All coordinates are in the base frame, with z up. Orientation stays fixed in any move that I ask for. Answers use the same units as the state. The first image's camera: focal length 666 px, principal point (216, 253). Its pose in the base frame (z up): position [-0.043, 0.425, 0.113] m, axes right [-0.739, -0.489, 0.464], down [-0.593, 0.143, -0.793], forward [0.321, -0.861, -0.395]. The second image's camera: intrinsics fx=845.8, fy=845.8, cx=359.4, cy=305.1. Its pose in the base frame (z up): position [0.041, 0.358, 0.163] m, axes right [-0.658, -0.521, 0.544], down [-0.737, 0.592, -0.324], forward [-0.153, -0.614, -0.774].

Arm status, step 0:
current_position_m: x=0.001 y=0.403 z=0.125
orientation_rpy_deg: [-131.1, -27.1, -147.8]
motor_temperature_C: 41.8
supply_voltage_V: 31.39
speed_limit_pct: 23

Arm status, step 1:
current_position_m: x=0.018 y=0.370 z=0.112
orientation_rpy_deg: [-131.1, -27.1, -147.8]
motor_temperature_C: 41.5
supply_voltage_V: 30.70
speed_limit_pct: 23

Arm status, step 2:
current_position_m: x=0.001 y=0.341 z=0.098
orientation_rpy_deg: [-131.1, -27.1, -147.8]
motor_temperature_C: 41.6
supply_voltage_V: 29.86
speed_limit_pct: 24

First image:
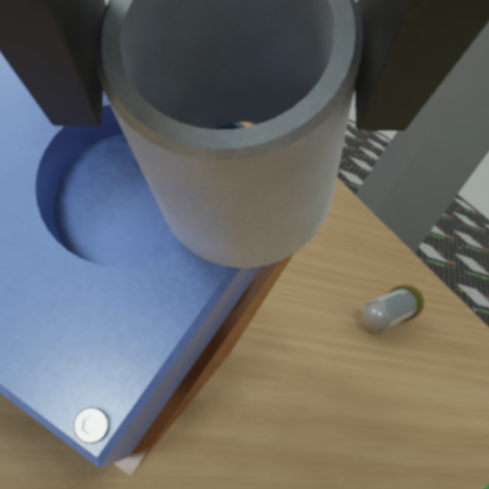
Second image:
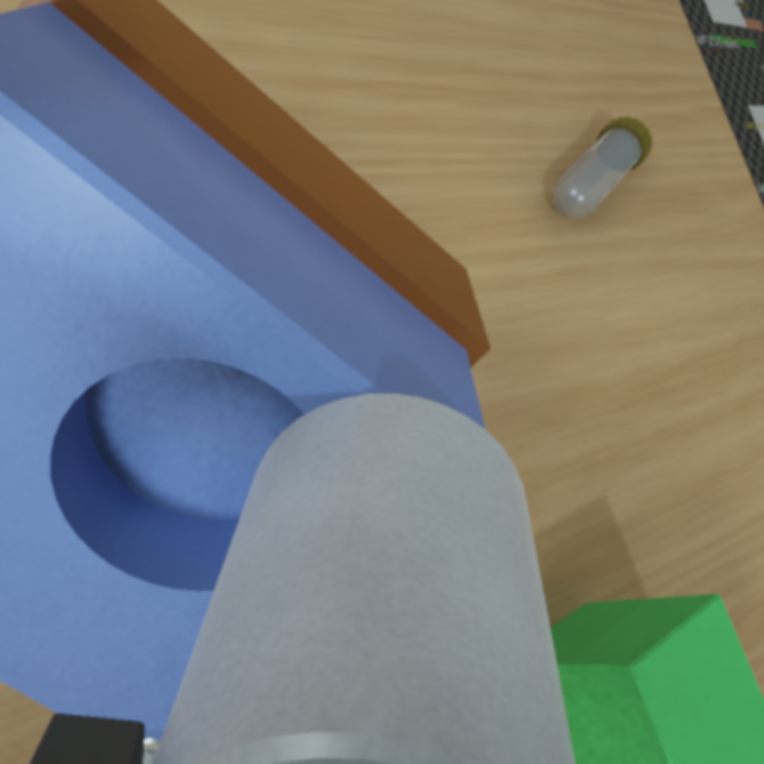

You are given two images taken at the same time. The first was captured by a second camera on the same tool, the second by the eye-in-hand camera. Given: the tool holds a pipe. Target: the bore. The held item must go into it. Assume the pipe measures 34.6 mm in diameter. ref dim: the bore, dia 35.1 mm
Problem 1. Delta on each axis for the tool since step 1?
x=-0.017 y=-0.029 z=-0.014
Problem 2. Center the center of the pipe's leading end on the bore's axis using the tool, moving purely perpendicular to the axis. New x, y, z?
x=0.020 y=0.353 z=0.087
